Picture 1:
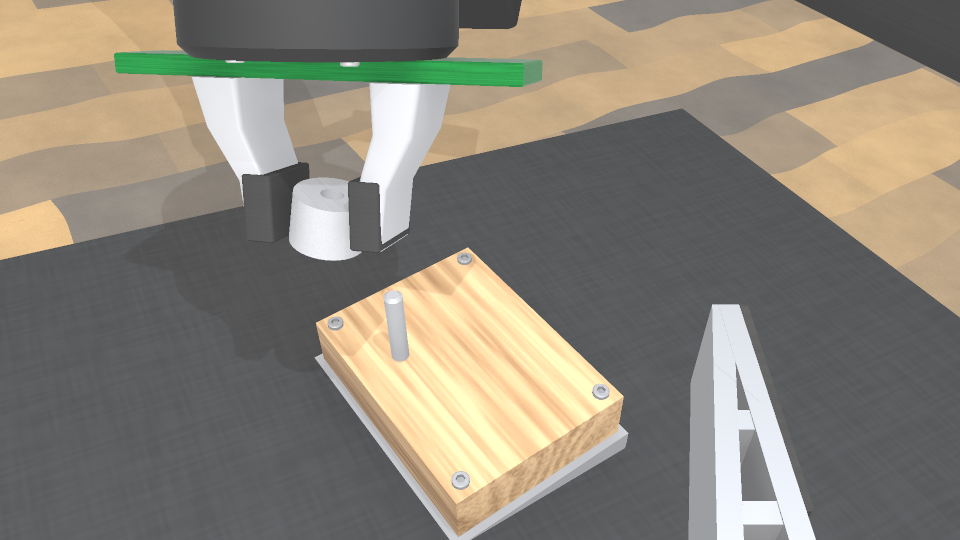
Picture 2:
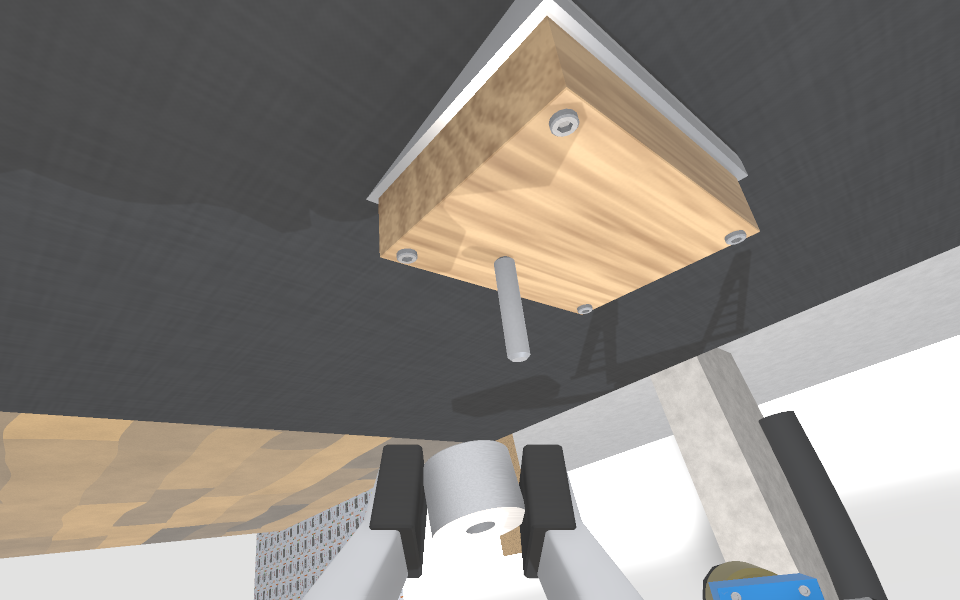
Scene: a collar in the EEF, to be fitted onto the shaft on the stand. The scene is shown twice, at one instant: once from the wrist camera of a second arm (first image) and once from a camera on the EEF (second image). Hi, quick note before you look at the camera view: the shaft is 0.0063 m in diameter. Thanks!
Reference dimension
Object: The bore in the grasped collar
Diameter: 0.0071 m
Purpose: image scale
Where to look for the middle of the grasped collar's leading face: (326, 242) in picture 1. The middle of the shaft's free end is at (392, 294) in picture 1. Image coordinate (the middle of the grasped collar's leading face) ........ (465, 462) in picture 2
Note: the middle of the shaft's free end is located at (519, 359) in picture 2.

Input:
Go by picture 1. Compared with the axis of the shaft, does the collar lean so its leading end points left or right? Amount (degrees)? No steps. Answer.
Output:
15° left
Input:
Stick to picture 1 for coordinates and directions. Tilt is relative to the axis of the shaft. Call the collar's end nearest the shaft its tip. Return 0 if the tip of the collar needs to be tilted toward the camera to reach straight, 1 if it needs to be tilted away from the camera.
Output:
1
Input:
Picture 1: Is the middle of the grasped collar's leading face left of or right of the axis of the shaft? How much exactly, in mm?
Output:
18 mm left
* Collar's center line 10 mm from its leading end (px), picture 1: (330, 213)
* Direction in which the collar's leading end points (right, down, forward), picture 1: [-0.19, 0.85, 0.49]
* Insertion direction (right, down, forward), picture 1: [0.02, 0.71, 0.70]
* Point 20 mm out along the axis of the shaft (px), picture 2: (531, 434)
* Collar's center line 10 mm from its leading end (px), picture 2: (474, 500)
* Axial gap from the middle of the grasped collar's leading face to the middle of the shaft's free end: 24 mm
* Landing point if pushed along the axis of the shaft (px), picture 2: (456, 371)
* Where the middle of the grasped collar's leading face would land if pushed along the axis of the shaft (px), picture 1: (337, 296)
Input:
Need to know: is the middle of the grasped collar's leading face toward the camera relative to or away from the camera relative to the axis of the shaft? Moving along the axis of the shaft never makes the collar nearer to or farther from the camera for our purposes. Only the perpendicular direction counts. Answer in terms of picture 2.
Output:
Away
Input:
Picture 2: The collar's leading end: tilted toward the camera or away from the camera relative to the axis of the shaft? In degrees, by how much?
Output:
17° away
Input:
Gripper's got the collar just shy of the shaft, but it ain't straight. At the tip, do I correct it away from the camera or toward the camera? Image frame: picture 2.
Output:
Toward
